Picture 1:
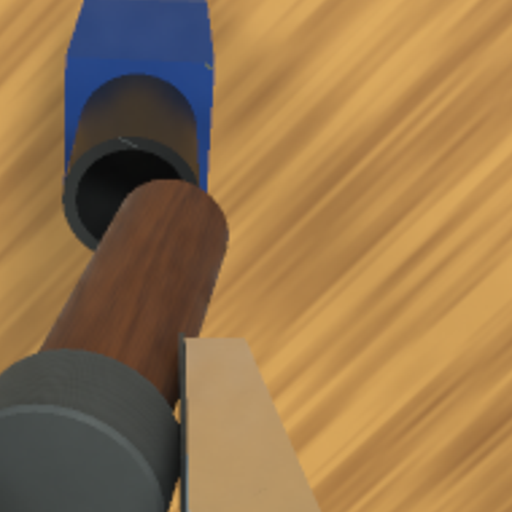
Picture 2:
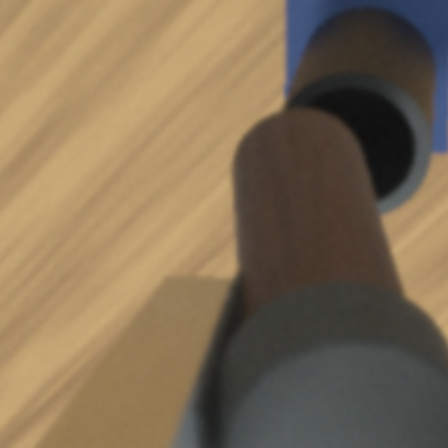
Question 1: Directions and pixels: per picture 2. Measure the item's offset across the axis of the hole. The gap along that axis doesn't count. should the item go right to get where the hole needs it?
yes
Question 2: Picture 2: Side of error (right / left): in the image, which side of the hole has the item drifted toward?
Left
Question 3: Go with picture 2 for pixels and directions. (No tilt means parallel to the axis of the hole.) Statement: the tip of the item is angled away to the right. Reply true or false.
false
